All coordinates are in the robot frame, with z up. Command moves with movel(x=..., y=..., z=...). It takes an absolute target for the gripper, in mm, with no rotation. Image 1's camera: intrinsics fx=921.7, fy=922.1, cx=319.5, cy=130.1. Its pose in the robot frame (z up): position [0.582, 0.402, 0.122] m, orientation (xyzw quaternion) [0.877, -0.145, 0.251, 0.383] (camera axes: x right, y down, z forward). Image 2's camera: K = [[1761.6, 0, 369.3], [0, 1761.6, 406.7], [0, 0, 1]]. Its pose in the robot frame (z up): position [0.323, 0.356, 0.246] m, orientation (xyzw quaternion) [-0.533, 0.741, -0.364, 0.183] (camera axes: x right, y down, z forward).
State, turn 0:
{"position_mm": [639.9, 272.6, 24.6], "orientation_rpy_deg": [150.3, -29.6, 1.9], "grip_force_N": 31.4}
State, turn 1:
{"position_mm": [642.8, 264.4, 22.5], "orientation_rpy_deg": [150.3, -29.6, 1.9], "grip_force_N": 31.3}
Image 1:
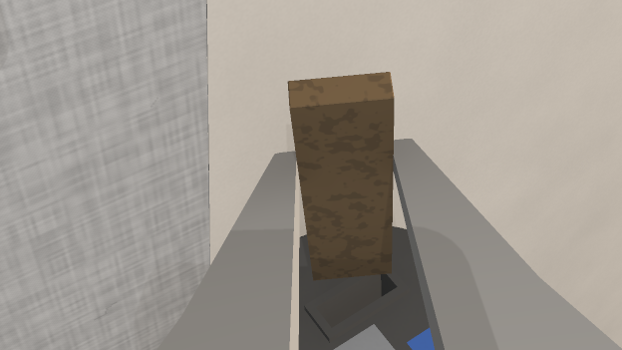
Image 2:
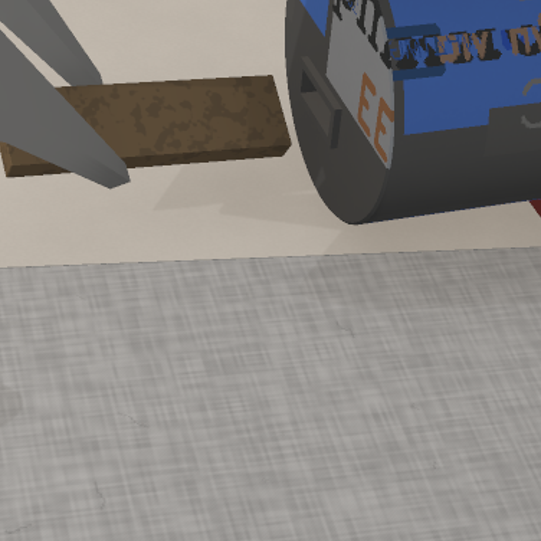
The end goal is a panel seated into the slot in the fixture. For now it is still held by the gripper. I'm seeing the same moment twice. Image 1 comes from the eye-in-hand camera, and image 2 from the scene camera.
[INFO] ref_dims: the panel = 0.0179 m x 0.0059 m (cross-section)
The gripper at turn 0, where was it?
[639.9, 272.6, 24.6]
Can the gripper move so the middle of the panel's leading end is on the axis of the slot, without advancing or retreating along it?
movel(x=641.8, y=264.4, z=25.6)
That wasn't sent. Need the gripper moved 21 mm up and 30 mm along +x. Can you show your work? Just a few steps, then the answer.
Now at [642.8, 264.4, 22.5]
Move by [30.0, 0.0, 21.0]
x: 642.8 + 30.0 = 672.8
y: 264.4 + 0.0 = 264.4
z: 22.5 + 21.0 = 43.5
Answer: movel(x=672.8, y=264.4, z=43.5)
